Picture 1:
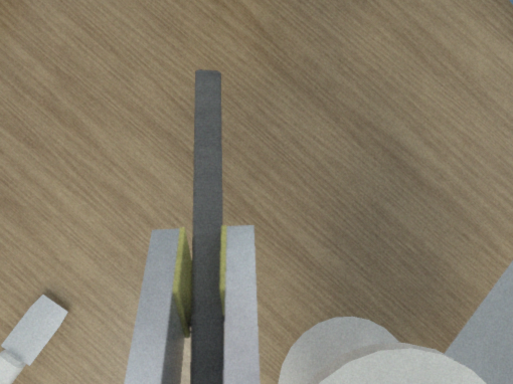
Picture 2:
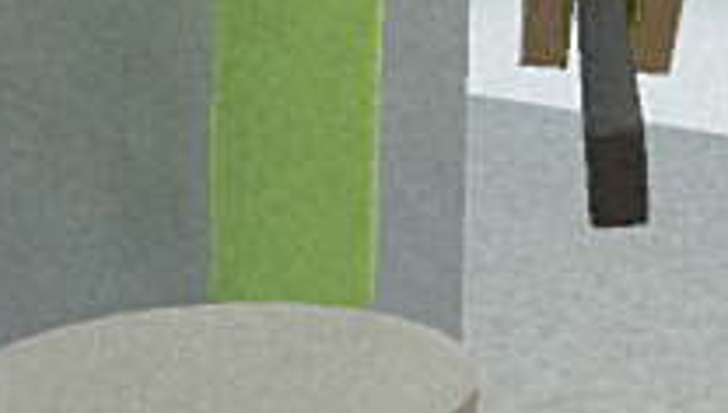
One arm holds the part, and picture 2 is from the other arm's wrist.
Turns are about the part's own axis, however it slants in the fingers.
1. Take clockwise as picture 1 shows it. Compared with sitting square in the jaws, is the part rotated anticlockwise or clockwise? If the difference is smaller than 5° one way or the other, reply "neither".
Clockwise
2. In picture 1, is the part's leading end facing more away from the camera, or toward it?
Away
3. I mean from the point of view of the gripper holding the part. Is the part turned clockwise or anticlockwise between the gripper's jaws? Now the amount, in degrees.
Clockwise, 8°
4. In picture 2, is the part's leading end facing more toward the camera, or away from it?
Toward
